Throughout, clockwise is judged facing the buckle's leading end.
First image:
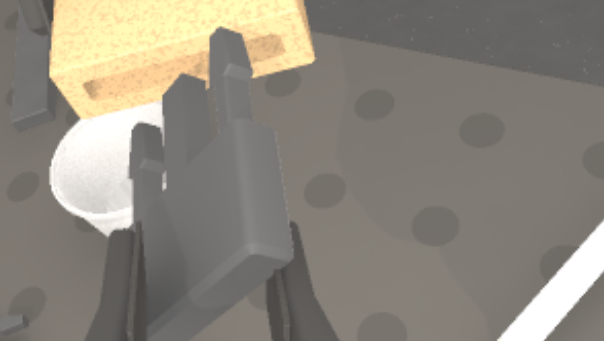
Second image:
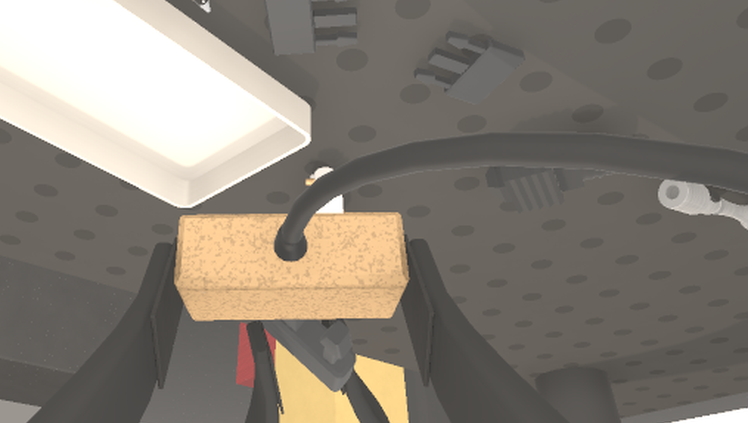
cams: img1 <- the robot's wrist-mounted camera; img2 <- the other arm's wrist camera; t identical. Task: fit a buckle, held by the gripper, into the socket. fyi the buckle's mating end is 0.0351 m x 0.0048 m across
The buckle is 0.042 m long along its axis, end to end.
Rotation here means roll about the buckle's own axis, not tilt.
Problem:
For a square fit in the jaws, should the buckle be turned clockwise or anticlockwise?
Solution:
clockwise
